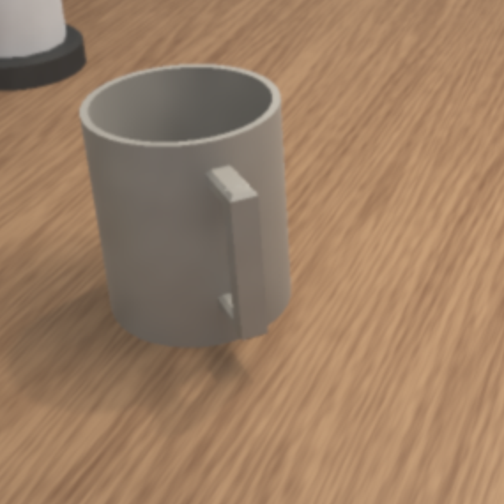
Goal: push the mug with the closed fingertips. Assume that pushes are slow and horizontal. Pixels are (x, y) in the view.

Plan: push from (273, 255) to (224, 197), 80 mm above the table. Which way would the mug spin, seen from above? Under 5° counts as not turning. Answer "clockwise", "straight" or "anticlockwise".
straight
